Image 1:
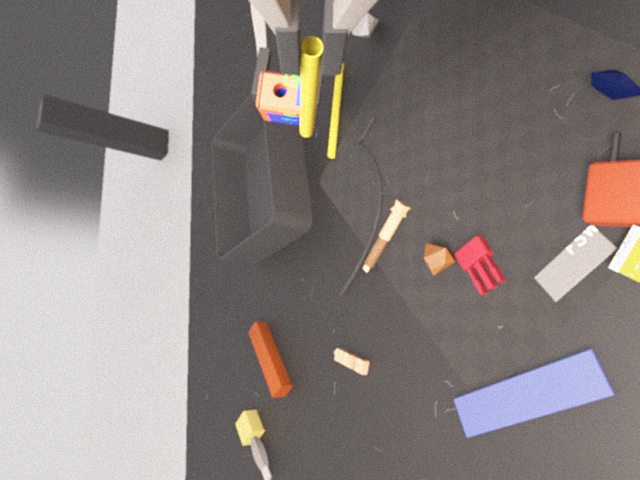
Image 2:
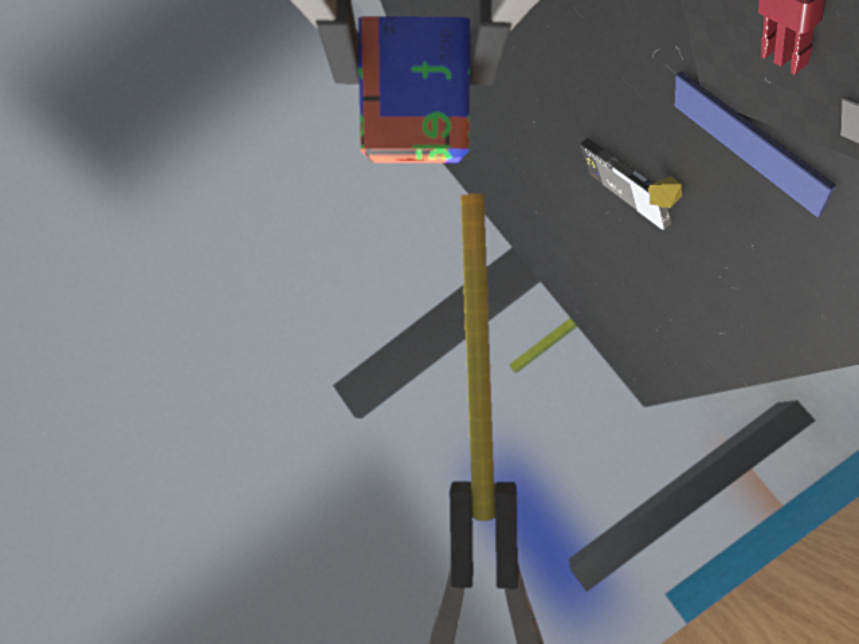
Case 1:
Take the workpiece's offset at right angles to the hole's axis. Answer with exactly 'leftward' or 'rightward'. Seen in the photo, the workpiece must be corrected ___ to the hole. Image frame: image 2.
leftward
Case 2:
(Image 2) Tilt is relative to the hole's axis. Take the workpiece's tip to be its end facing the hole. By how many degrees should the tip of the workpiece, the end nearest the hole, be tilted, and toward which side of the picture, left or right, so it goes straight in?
3° to the right
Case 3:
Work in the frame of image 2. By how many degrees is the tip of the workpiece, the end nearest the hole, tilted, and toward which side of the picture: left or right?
3° to the left
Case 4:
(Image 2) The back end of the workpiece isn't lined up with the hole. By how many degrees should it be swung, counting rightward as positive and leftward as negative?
-3°
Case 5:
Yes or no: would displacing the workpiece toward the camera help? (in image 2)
Yes
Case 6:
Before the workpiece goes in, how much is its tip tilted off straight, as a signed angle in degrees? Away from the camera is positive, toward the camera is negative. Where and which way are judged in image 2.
+5°
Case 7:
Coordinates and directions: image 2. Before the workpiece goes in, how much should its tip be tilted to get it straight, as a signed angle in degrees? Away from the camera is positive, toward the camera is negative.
-5°
